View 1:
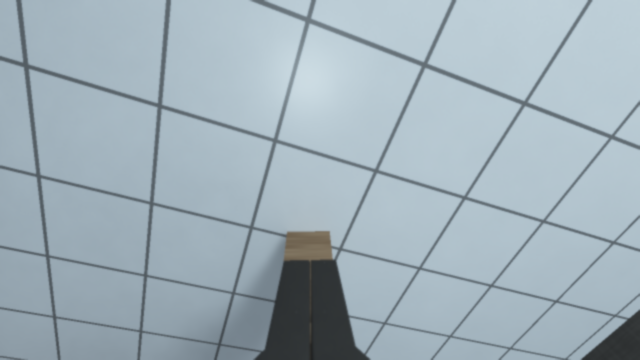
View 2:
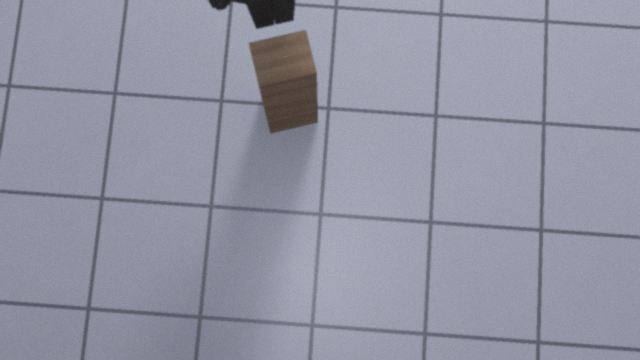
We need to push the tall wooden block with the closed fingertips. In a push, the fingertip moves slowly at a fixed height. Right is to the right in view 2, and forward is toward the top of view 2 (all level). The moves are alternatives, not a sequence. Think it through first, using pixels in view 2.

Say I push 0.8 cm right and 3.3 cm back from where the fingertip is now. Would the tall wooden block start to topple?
Center of mass: [286, 86]
Path: [269, 2] to [286, 73]
The push is 6.1 cm up, and the edge of the base is 1.0 cm past the center of mass.
Tipping takes table friction over about 0.2, and most tables have more.
Answer: Yes.

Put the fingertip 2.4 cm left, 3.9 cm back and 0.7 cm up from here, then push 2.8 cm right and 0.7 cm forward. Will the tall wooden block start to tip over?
Center of mass: [286, 86]
Path: [211, 83] to [278, 67]
The push is 6.8 cm up, and the edge of the base is 1.2 cm past the center of mass.
Tipping takes table friction over about 0.2, and most tables have more.
Answer: Yes.
